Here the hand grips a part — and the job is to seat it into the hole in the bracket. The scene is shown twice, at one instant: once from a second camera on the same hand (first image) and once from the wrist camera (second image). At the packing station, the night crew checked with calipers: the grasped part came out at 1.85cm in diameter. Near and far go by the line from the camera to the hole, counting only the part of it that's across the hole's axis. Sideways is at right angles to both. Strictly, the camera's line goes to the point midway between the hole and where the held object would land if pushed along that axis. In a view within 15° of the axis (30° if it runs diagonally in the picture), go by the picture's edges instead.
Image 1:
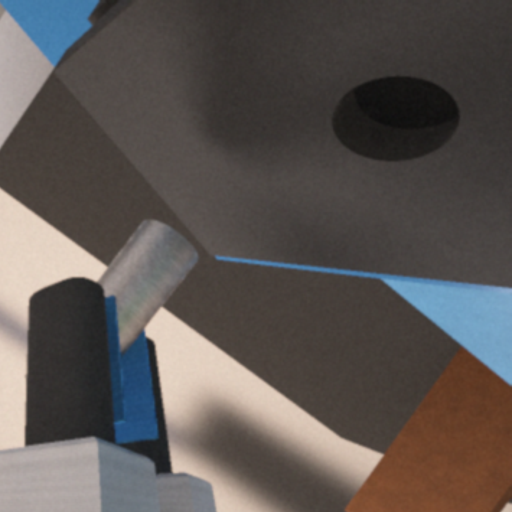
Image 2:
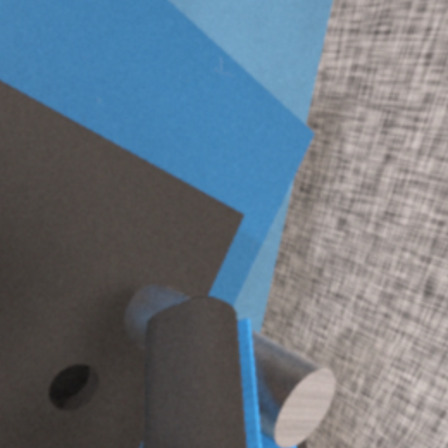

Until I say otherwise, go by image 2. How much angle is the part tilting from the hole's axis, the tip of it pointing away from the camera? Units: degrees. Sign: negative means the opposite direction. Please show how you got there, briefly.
If it were straight, the part would be seen about 41° from end-on
It's seen about 42° from end-on
Its tail end leans 42 - 41 = 1° further from the camera, so its tip points nearer to the camera
Answer: -1
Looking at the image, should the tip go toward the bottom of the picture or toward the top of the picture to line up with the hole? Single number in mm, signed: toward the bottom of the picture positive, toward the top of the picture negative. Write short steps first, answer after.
Tip at [151, 315], hole at [74, 388]
Gap along the axis ≈ 26.7 mm
Pushed straight in, it lands at [107, 282]
Its miss has a component of 98.6 px toward the top of the picture
Scale that way ≈ 2.98 px/mm
Offset = 98.6 / 2.98 = 33.1 mm
Answer: +33.1
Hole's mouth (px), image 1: [389, 122]
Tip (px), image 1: [169, 242]
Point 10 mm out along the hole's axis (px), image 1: [357, 168]
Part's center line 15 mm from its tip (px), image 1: [135, 285]
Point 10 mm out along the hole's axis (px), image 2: [87, 402]
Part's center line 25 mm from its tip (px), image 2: [210, 351]
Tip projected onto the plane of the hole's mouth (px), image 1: [224, 161]
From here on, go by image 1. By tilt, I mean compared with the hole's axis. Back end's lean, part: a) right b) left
b
